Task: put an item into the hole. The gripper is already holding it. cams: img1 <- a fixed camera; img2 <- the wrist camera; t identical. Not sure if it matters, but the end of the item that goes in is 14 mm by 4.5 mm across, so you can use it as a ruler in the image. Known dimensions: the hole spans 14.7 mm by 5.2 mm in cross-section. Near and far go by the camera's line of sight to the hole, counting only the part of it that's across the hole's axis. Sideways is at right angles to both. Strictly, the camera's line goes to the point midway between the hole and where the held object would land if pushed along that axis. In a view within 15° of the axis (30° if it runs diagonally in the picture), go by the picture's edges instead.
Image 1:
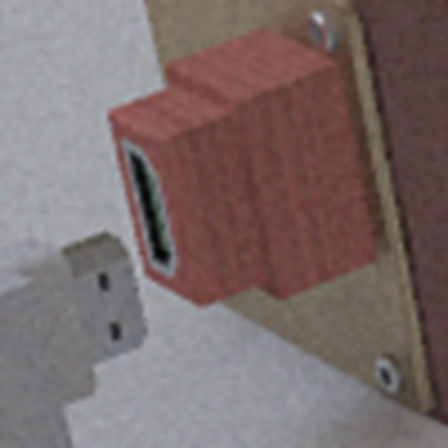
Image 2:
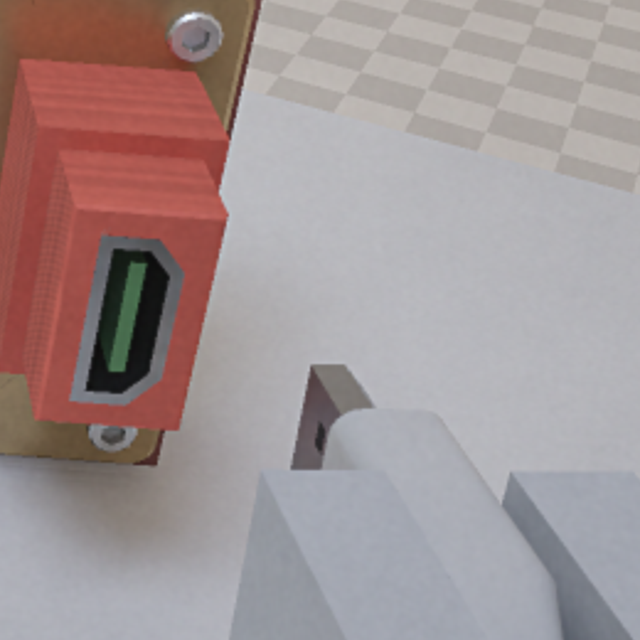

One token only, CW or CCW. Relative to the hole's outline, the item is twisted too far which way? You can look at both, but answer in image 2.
CCW

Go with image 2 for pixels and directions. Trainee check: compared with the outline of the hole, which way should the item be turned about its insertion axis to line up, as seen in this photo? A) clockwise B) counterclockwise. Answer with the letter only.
A

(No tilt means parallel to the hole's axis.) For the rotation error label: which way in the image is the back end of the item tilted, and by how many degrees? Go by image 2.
Right, 4°

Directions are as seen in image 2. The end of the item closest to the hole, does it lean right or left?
It leans left.

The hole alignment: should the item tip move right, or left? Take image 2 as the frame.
Left

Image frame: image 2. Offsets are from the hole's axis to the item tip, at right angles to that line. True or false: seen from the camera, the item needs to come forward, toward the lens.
True

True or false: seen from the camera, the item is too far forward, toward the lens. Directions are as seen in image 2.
False
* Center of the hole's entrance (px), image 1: [152, 211]
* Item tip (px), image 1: [129, 290]
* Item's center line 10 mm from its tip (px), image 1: [57, 318]
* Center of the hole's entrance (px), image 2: [128, 323]
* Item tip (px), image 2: [323, 437]
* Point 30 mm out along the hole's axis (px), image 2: [205, 569]
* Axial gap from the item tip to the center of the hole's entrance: 11.8 mm
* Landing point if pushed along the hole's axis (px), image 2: [284, 351]
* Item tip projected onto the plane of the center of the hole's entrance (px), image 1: [214, 255]

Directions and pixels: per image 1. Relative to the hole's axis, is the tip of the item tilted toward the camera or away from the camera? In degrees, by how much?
Away, 4°
